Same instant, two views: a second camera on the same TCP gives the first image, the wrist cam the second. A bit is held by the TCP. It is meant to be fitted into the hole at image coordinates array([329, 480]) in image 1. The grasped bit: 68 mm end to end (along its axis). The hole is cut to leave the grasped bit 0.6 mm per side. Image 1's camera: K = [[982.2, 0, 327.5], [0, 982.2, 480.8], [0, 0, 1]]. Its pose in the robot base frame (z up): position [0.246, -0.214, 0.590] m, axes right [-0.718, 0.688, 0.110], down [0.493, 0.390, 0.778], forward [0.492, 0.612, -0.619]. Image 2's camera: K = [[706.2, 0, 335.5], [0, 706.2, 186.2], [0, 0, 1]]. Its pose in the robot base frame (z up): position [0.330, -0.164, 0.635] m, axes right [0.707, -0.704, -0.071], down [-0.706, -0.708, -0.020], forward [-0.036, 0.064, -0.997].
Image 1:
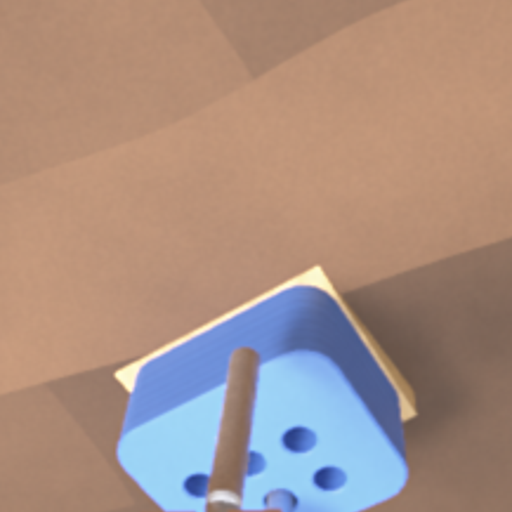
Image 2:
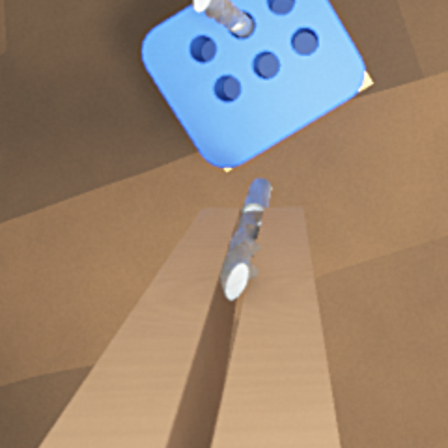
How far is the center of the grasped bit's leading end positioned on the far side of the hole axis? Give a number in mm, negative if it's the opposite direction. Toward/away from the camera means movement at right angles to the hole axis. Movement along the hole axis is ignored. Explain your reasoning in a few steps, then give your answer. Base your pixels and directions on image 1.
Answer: Leading end at [246, 358], hole at [329, 480]
Gap along the axis ≈ 6.5 mm
Pushed straight in, it lands at [248, 332]
Its miss has a component of 144.2 px closer to the camera
Scale that way ≈ 5.11 px/mm
Offset = 144.2 / 5.11 = 28.2 mm
Final answer: -28.2
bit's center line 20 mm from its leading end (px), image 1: [232, 448]
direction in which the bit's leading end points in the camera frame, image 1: [0.02, -0.66, 0.75]
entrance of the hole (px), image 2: [202, 48]
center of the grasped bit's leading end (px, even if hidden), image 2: [260, 188]
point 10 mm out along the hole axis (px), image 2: [194, 46]
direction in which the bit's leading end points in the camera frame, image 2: [-0.07, -0.15, 0.99]
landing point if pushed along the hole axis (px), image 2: [262, 183]
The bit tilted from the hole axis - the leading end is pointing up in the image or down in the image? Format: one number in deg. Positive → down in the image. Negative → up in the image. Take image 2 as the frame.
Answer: 0
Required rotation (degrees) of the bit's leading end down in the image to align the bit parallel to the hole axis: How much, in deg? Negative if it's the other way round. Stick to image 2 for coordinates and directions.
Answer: 0
